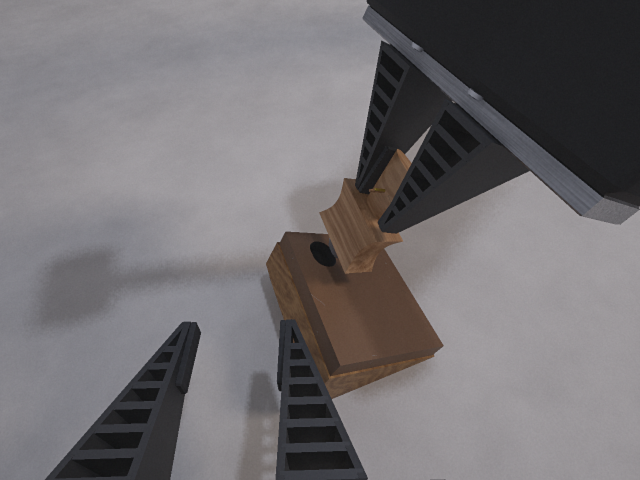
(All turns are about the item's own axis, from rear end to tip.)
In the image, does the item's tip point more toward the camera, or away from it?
Away

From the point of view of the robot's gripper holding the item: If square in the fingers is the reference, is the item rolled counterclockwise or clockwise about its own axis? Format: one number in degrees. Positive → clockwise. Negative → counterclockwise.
-6

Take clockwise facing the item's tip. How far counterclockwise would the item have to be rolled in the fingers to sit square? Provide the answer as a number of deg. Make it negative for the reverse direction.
6
